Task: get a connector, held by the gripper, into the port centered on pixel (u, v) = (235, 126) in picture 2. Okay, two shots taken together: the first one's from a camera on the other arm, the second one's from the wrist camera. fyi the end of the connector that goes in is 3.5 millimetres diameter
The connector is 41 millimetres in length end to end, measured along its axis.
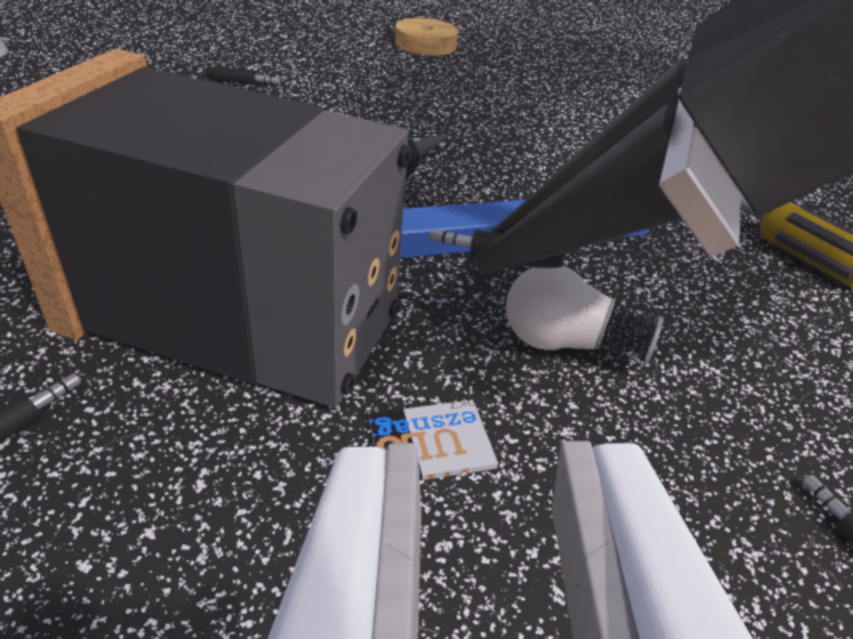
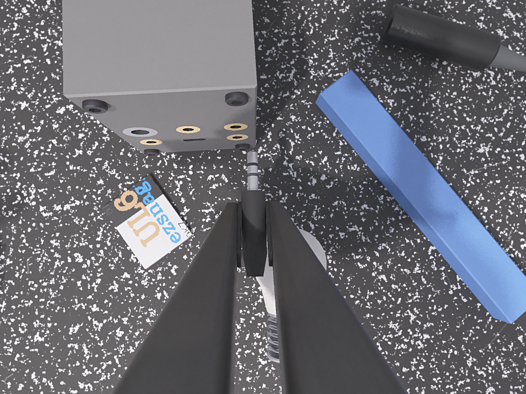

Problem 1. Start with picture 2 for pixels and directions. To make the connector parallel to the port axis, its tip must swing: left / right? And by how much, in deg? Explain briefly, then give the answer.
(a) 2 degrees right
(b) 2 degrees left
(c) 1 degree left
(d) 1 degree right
Tip at (252, 152)
30 mm back along its center line: (254, 241)
If it were straight, that would be at (257, 241)
The difference has a component of 3.6 px left
At about 3.1 px/mm, that's 3.6 / 3.1 = 1.2 mm
Its back end leans asin(1.2 / 30) = 2° that way, so its tip points right
So: b
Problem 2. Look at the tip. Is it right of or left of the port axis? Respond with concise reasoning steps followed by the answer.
Tip at (252, 152), port at (235, 126)
Gap along the axis ≈ 9.8 mm
Pushed straight in, it lands at (250, 123)
Its miss has a component of 14.9 px right
Scale that way ≈ 2.94 px/mm
Offset = 14.9 / 2.94 = 5.1 mm
So: right
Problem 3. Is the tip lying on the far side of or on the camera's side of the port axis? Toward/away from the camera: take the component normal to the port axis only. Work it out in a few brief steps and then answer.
Picture 2: tip at (252, 152), port at (235, 126)
Picture 1: tip at (430, 234), port at (394, 243)
Let g be the gap along the axis, d the offset away from picture 2's camera, and s the offset to the right in picture 2
s ≈ 5.1 mm
In picture 2 it looks 8.5 mm out along the axis: 0.96 g + 0.29 d - 0.01 s = 8.5
In picture 1 it looks -5.3 mm across the axis (down is positive): 0.82 d - 0.57 s = -5.3
Solving: g = 9.8 mm, d = -2.9 mm
So: camera's side
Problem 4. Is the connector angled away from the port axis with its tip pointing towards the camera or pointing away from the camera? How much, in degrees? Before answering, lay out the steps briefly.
If it were straight, the connector would be seen about 77° from end-on
It's seen about 71° from end-on
Its back end leans 77 - 71 = 6° towards the camera, so its tip points away from the camera
So: away, 6 degrees
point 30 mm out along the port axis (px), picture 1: (488, 268)
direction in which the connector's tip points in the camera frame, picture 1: [-0.94, -0.21, 0.28]
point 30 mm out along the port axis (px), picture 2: (240, 213)
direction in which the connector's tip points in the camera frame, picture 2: [-0.03, -0.98, 0.20]
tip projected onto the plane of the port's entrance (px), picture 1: (400, 227)
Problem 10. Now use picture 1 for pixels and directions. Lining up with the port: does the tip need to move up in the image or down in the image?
down
